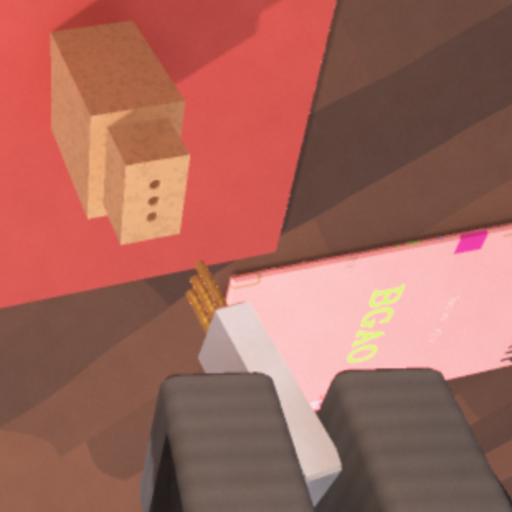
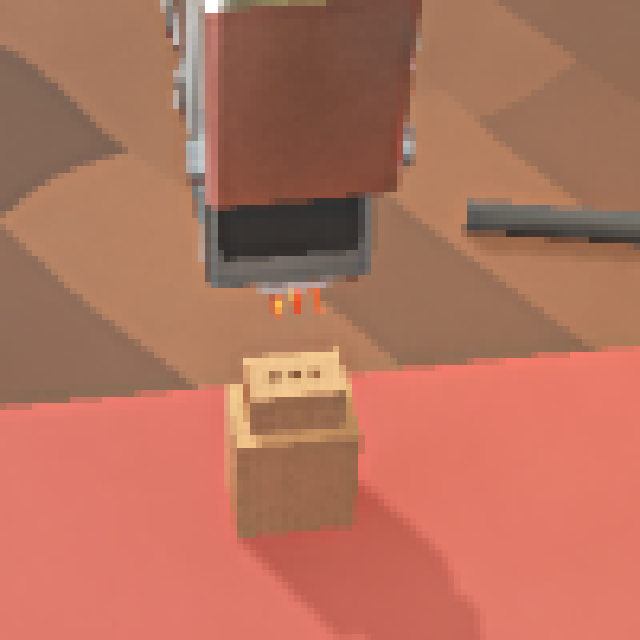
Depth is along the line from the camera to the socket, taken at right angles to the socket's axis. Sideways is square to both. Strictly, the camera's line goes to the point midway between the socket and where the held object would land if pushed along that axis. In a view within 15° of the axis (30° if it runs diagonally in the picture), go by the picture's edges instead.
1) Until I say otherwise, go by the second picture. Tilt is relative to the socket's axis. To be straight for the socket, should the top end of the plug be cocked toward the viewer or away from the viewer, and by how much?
Away from the viewer, 5°
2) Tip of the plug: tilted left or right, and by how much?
Right by 6°
